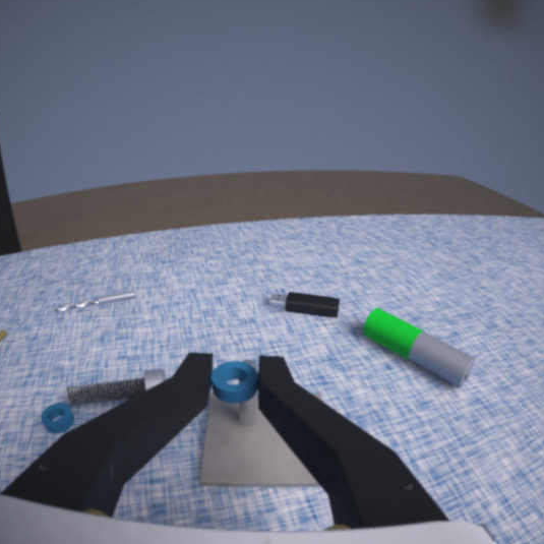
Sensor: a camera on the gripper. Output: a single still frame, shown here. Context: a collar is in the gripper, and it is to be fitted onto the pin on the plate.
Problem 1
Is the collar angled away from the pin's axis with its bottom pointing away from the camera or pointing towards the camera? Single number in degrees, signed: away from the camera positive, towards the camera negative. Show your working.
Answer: If it were straight, the collar would be seen about 47° from end-on
It's seen about 47° from end-on
Its tail end leans 47 - 47 = 0°
Answer: 0
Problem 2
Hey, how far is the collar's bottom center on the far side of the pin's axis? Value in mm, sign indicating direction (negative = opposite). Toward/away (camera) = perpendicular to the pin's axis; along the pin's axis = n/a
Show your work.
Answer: Bottom at [235, 387], pin at [247, 362]
Gap along the axis ≈ 2.9 mm
Pushed straight on, it lands at [235, 393]
Its miss has a component of 30.8 px towards the camera
Scale that way ≈ 1.84 px/mm
Offset = 30.8 / 1.84 = 16.7 mm
Answer: -16.7
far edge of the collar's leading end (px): [235, 372]
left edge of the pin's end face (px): [242, 362]
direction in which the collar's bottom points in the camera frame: [0.00, 0.83, 0.56]
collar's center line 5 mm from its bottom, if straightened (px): [234, 376]
